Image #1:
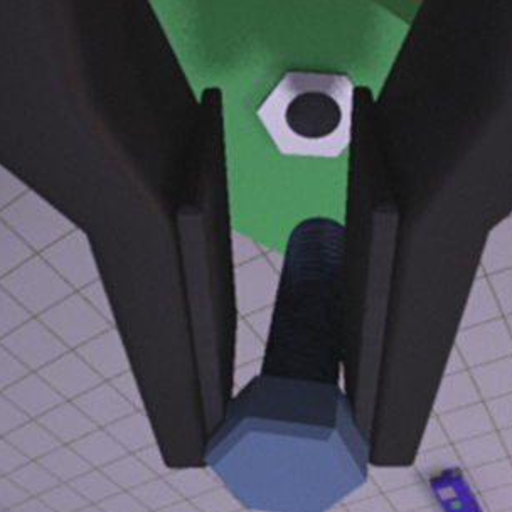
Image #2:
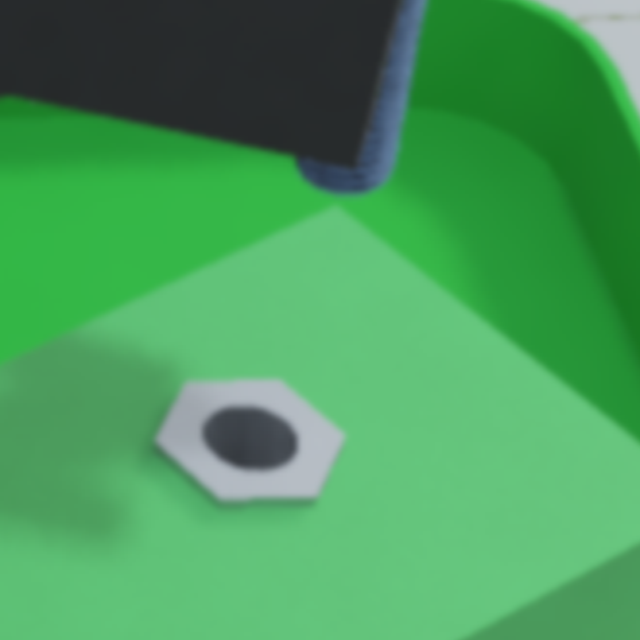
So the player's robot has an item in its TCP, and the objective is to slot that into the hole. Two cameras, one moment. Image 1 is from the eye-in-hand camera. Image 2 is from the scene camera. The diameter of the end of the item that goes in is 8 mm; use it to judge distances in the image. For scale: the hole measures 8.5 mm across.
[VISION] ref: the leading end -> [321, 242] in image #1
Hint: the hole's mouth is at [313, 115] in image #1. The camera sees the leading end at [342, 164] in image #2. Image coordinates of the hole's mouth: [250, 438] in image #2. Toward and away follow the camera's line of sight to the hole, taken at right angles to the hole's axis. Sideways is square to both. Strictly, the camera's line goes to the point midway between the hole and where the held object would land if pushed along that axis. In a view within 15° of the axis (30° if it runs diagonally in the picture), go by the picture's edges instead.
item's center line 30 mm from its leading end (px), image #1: [293, 420]
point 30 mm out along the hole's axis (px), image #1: [320, 220]
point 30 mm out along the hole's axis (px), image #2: [313, 177]
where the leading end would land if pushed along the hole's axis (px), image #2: [272, 443]
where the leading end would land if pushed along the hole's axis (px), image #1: [313, 126]
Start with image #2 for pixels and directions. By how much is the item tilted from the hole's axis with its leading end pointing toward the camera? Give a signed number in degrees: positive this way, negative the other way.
-7
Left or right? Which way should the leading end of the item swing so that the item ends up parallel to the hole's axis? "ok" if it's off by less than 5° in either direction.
ok
